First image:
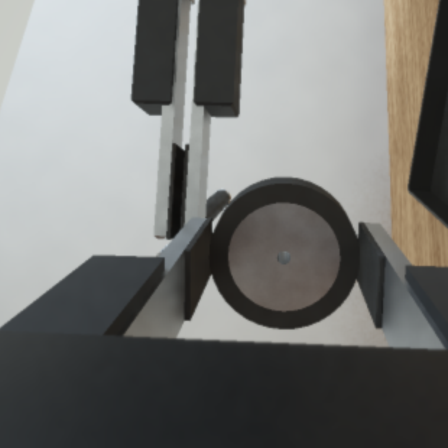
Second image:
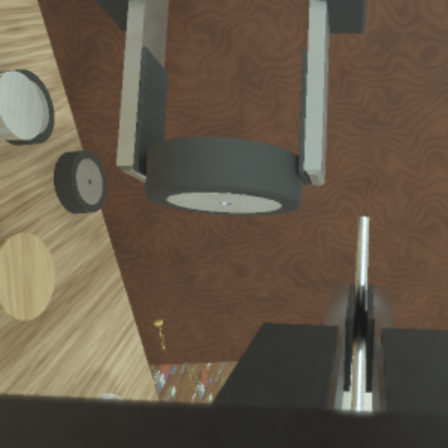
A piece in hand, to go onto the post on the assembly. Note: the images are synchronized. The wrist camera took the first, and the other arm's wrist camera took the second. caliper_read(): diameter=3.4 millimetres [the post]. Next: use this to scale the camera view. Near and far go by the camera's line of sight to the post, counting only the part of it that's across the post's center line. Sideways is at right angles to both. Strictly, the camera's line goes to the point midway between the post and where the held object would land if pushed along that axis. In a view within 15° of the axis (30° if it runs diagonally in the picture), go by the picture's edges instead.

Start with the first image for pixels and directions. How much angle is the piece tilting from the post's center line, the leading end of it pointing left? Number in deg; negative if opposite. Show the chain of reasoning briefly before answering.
Leading end at (284, 245)
10 mm back along its center line: (284, 254)
If it were straight, that would be at (283, 252)
The difference has a component of 1.4 px right
At about 3.47 px/mm, that's 1.4 / 3.47 = 0.4 mm
Its rear end leans asin(0.4 / 10) = 2° that way, so its leading end points left
So: 2
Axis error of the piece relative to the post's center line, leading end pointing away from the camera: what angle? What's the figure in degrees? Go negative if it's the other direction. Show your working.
If it were straight, the piece would be seen about 13° from end-on
It's seen about 16° from end-on
Its rear end leans 16 - 13 = 3° away from the camera, so its leading end points toward the camera
So: -3
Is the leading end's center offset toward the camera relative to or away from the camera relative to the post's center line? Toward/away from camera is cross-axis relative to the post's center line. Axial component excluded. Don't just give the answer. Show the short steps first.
The first image: leading end at (284, 245), post at (161, 257)
The second image: leading end at (225, 203), post at (363, 217)
Let g be the gap along the axis, d the offset away from the first image's camera, and s the offset to the right in the first image
s ≈ 31.3 mm
In the first image it looks -28.8 mm out along the axis: 0.34 g + 0.91 d - 0.25 s = -28.8
In the second image it looks 2.6 mm out along the axis: 1.0 g - 0.08 d - 0.04 s = 2.6
Solving: g = 1.9 mm, d = -23.8 mm
So: Toward
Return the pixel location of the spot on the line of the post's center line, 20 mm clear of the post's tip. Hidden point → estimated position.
(143, 275)
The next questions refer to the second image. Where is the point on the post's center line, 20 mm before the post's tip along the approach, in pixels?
(365, 149)
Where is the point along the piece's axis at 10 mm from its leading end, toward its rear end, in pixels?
(227, 169)
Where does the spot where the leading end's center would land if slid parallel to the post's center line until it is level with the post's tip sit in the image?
(224, 210)
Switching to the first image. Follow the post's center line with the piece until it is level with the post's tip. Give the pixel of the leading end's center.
(284, 243)
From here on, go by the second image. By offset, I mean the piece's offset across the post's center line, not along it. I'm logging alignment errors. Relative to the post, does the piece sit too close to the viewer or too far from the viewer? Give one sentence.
It sits too close to the viewer.
